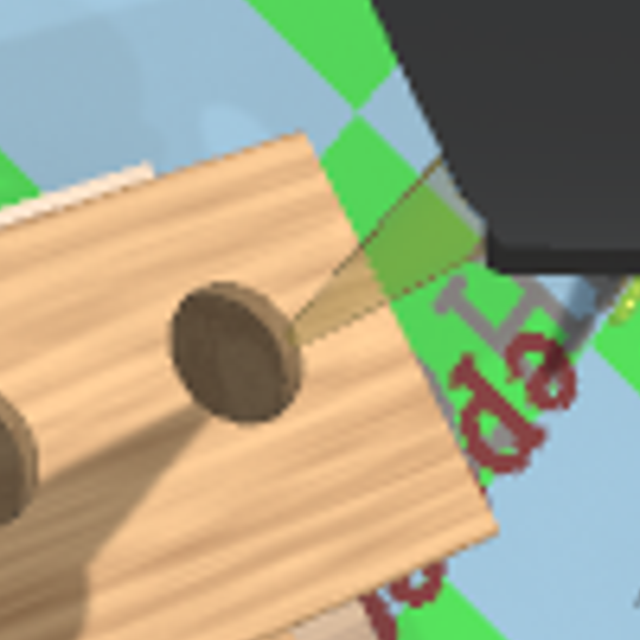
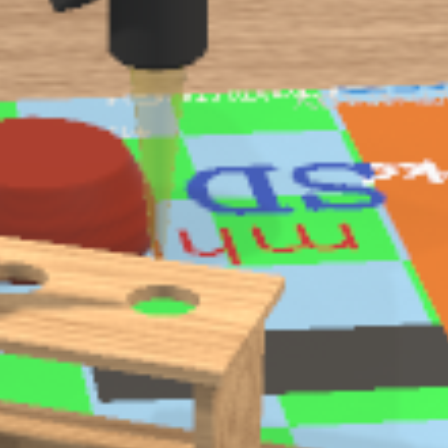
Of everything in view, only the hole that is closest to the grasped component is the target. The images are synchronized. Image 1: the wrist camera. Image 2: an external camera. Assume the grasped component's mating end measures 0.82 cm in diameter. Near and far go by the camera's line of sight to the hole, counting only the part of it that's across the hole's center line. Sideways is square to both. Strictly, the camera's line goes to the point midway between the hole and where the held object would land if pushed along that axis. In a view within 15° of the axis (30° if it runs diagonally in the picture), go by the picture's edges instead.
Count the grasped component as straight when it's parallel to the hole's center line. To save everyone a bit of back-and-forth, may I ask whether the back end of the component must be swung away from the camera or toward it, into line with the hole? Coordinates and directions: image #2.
Toward
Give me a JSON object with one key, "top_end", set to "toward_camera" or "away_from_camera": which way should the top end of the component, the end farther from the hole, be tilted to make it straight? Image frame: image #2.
{"top_end": "toward_camera"}
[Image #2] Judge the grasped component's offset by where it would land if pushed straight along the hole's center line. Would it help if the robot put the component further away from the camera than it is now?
Yes
